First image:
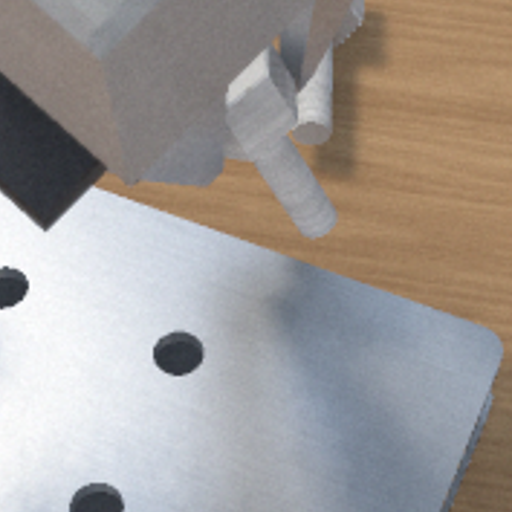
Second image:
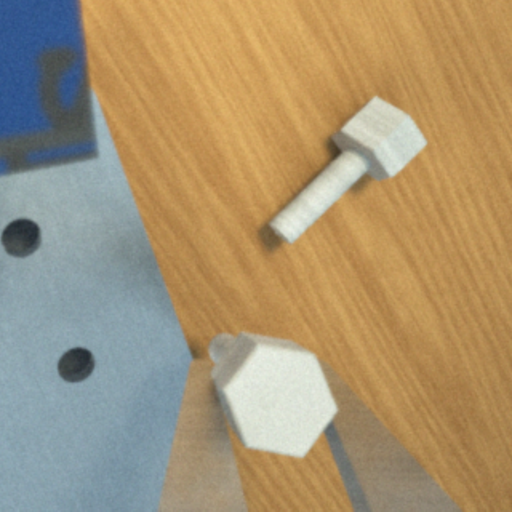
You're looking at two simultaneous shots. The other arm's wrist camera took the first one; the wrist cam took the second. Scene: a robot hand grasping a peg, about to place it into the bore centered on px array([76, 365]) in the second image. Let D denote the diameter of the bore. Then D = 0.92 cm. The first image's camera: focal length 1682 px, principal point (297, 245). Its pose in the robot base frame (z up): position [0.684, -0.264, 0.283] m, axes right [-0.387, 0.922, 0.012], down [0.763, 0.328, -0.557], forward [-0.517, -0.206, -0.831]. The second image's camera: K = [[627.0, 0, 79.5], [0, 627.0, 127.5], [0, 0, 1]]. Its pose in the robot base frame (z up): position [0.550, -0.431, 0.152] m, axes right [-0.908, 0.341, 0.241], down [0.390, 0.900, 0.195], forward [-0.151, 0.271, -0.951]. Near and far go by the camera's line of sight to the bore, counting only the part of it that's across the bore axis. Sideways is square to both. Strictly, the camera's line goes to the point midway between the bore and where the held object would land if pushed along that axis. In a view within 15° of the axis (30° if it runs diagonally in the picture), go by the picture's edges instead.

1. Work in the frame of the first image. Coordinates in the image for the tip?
(318, 220)
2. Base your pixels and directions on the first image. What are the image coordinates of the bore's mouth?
(178, 353)
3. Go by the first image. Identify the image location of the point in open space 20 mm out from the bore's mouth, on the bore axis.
(173, 294)
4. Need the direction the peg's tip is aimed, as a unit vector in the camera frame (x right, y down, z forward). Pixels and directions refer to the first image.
[0.39, 0.57, 0.73]
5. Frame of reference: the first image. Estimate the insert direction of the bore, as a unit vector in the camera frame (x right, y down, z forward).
[-0.01, 0.56, 0.83]
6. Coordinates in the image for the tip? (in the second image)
(224, 349)
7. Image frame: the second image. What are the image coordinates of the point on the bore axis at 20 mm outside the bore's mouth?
(99, 418)
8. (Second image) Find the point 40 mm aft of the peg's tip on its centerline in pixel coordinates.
(274, 394)
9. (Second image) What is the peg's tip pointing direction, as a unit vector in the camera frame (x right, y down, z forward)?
[0.00, 0.14, 0.99]
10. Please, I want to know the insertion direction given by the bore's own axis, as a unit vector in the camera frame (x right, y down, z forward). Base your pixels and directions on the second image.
[-0.24, -0.19, 0.95]
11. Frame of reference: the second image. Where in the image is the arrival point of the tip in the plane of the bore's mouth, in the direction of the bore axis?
(219, 343)
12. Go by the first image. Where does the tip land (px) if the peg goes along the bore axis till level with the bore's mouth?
(317, 229)
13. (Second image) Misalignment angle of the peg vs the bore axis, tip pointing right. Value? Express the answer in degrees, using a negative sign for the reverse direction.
1
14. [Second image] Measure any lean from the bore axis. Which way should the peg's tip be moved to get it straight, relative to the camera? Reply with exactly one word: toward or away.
toward
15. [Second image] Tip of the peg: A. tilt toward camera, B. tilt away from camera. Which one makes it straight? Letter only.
A
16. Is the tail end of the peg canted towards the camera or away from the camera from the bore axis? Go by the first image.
Away
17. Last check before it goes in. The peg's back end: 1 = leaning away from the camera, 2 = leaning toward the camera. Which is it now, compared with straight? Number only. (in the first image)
1
